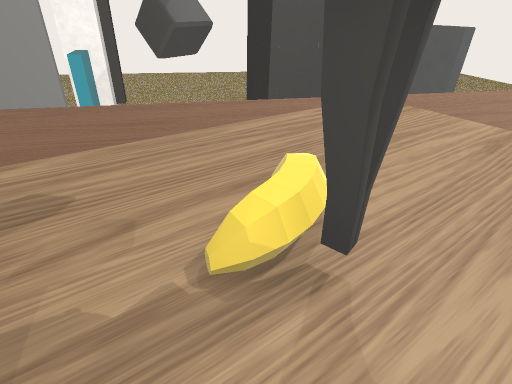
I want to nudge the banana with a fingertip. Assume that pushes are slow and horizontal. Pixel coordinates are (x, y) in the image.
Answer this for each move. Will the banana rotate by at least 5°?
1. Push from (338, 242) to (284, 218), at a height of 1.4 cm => Yes.
